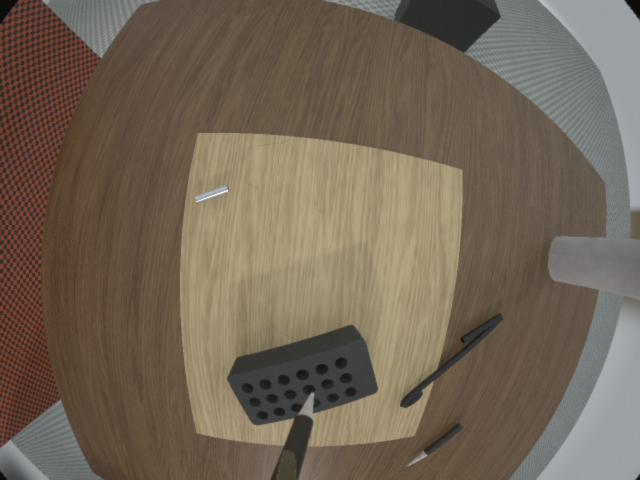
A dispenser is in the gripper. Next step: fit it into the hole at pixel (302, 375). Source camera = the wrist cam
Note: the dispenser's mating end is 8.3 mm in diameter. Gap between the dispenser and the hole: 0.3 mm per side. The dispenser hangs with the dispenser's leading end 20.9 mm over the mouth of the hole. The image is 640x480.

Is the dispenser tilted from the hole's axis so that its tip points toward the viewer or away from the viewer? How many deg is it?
5 degrees away
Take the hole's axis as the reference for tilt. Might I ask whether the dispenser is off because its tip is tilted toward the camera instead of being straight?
No
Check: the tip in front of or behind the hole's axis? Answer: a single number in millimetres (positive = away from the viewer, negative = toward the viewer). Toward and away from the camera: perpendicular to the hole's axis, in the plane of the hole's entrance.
1.0
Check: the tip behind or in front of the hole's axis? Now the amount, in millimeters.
1.0 mm behind
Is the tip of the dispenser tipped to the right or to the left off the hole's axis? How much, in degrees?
13 degrees right
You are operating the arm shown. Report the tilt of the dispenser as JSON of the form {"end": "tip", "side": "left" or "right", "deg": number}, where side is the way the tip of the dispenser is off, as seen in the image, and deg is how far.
{"end": "tip", "side": "right", "deg": 13}
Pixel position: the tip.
(312, 393)
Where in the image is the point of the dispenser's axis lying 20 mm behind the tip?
(306, 412)
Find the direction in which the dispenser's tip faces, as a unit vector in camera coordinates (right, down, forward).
[0.12, 0.02, 0.99]
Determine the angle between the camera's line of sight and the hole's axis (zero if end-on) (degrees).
32
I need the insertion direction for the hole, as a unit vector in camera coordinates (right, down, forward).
[-0.11, -0.04, 0.99]
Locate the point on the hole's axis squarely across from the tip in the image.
(304, 392)
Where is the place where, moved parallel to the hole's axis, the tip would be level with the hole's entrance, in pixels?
(309, 375)
